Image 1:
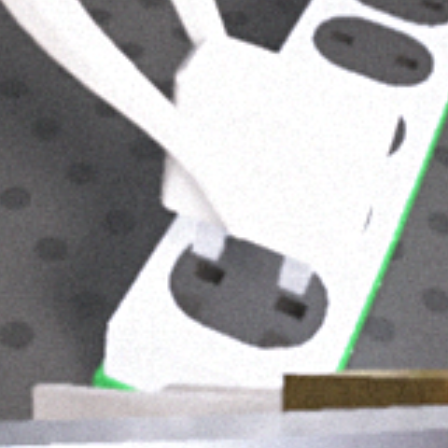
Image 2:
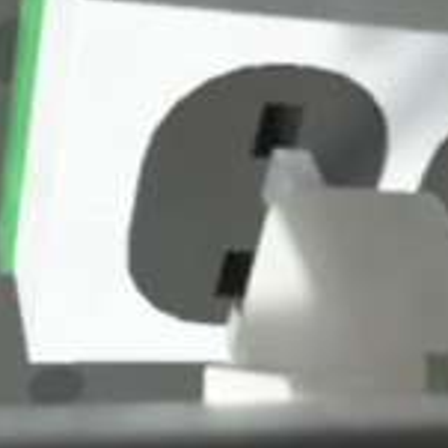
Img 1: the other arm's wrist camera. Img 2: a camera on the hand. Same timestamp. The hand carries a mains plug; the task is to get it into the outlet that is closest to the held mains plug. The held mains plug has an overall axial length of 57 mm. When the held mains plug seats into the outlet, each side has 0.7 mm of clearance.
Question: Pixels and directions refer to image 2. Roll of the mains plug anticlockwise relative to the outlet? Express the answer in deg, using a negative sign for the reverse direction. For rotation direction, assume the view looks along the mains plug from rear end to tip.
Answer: 0

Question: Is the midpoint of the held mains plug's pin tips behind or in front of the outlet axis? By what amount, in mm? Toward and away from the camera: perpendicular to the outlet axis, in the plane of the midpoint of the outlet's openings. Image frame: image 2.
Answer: in front, 1.9 mm

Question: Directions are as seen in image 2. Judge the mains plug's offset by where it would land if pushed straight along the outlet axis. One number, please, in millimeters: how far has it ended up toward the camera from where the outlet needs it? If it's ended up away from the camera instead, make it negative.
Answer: +1.9 mm

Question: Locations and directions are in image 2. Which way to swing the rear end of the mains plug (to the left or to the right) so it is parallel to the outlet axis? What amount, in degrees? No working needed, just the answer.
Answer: 0°
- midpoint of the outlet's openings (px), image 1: x=249, y=289
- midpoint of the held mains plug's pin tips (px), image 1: x=249, y=268
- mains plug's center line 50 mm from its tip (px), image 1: x=284, y=109
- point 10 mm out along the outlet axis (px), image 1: x=256, y=263
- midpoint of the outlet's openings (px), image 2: x=257, y=206
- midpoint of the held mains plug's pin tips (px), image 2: x=261, y=249
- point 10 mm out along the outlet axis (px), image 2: x=278, y=255
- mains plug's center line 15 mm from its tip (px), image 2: x=297, y=332
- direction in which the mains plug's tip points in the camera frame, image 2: [-0.26, -0.64, 0.72]
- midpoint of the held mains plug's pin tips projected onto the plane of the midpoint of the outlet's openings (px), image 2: x=241, y=200
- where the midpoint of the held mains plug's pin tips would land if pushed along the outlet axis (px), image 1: x=243, y=295

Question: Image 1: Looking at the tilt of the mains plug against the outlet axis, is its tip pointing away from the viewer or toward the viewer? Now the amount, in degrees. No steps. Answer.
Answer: 0°
